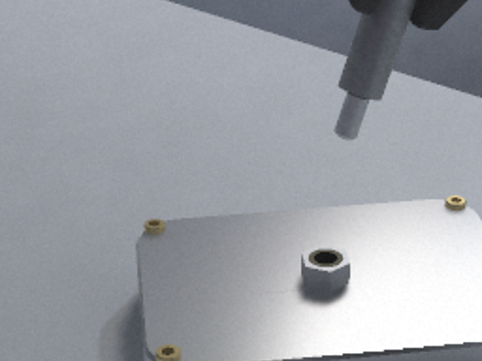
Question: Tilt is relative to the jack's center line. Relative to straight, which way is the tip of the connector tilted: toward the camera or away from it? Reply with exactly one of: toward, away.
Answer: toward
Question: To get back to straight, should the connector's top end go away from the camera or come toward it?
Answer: Toward
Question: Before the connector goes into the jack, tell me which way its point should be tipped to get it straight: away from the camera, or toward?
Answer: Away
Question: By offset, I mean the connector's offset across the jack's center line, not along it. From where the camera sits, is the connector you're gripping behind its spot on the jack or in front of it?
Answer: Behind
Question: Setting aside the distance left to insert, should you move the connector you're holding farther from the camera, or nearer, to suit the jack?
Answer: Nearer
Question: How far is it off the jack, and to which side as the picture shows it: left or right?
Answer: 3.5 mm to the right
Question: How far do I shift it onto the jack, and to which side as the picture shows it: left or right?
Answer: 3.5 mm to the left
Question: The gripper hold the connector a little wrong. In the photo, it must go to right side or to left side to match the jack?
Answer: Left side
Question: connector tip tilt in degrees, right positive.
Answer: -17
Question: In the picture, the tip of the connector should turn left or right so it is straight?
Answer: right
